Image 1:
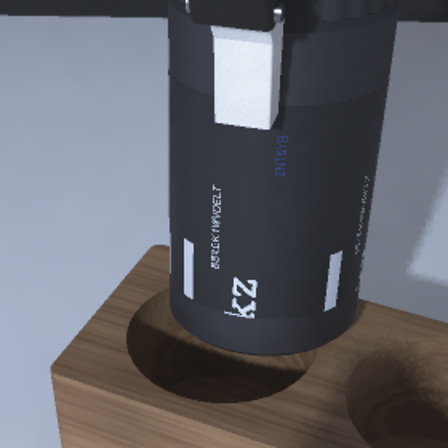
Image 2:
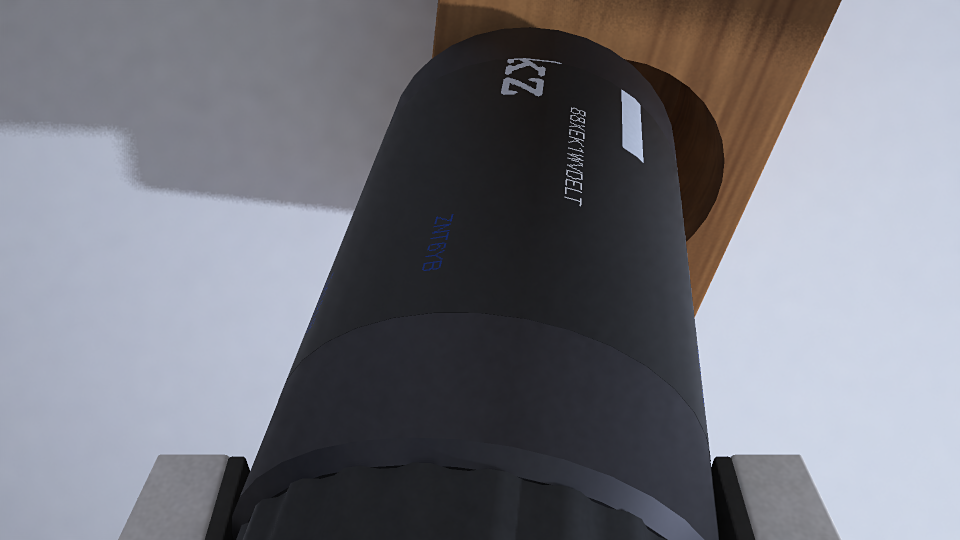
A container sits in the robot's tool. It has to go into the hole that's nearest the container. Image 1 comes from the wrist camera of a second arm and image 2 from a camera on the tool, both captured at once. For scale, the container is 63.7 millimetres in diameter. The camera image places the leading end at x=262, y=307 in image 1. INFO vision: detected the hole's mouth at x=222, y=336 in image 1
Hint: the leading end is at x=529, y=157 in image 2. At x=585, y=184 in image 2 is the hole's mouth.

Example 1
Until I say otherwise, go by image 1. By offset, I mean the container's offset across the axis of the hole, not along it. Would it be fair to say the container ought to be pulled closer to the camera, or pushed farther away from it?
pulled
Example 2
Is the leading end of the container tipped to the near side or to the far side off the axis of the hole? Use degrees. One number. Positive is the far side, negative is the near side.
-7.5
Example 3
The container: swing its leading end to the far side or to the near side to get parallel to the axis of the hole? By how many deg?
Far side, 7.5°
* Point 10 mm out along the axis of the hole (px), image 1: x=222, y=313
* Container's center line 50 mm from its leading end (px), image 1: x=271, y=167
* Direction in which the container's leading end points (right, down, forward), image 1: [-0.01, 0.77, 0.64]
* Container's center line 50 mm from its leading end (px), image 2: x=507, y=316
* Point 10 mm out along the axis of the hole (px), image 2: x=590, y=209
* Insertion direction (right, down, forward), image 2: [0.00, -0.66, 0.75]
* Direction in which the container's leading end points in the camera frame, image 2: [0.13, -0.67, 0.73]
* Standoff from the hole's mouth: 4 mm
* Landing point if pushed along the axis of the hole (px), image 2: x=528, y=148
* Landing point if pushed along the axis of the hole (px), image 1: x=261, y=316
